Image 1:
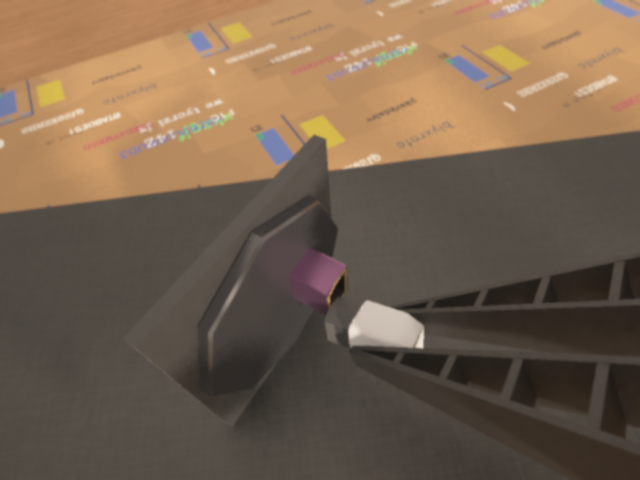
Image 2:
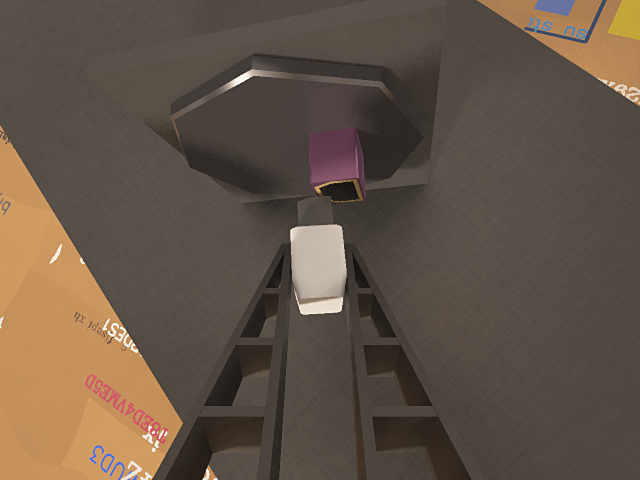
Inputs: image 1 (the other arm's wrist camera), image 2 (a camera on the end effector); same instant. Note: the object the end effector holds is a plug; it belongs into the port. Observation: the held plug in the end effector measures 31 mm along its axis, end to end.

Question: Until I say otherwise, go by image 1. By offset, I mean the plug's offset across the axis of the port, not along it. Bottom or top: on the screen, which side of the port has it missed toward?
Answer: bottom

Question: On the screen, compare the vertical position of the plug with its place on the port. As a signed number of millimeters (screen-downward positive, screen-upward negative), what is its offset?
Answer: +9.5 mm

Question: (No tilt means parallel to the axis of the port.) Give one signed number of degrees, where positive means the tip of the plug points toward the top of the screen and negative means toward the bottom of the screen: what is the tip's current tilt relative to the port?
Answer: -9

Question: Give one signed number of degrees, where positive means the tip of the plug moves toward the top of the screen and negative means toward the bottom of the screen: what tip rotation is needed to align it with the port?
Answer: 9

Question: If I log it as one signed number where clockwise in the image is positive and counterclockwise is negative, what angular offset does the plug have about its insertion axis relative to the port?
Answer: 13°

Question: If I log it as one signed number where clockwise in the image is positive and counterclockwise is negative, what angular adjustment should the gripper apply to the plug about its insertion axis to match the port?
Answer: -13°

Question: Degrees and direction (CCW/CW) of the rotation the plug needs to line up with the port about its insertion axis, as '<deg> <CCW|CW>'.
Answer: 13 CCW

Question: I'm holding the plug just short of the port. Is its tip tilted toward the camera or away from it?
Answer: Away from the camera.

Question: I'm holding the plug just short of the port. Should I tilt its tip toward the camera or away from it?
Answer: Toward the camera.

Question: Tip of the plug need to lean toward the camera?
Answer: Yes
